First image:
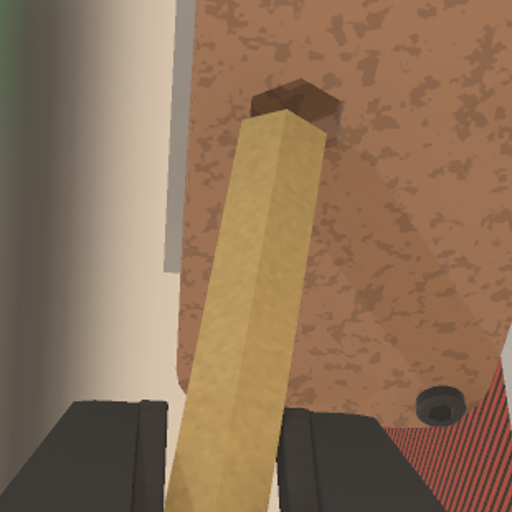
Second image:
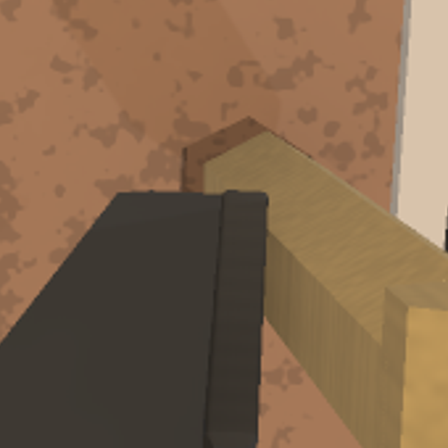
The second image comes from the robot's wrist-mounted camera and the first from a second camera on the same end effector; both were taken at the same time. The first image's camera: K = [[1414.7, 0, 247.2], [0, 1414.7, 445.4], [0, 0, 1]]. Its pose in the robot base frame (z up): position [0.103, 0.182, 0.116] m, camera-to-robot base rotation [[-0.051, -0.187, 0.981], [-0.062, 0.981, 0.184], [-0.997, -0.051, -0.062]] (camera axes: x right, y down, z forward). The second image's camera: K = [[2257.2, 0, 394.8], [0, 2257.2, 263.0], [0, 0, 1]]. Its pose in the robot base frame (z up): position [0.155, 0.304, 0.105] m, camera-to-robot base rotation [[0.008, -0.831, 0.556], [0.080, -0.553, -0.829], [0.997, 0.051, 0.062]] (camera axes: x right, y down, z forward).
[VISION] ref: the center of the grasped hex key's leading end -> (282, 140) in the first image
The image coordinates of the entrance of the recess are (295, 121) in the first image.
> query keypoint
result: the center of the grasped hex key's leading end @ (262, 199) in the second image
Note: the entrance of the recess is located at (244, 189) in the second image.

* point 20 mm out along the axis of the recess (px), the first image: (299, 265)
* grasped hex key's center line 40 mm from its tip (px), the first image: (219, 492)
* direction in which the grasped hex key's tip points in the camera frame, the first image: [0.14, -0.84, 0.52]
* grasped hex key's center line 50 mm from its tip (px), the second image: (399, 329)
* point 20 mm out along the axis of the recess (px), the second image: (239, 263)
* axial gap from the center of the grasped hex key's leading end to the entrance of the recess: 2.9 mm
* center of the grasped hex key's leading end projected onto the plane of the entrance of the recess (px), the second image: (263, 189)
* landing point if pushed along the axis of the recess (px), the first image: (282, 120)
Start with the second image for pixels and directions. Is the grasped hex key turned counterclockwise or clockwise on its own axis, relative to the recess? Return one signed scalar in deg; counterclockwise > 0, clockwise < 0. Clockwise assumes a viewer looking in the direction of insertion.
0
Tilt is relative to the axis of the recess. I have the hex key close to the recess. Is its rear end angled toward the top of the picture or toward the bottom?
Top
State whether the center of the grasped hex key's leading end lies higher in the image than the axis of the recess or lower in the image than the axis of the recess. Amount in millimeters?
0.0 mm
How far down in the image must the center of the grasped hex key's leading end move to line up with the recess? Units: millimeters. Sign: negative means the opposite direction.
0.0
